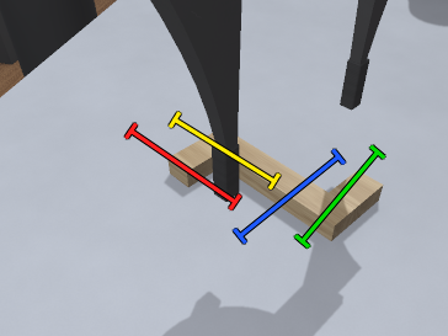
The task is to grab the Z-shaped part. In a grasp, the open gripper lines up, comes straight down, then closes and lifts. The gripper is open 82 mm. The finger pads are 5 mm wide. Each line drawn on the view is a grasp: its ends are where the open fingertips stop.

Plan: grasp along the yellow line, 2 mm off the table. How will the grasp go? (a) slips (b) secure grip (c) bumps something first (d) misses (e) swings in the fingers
c
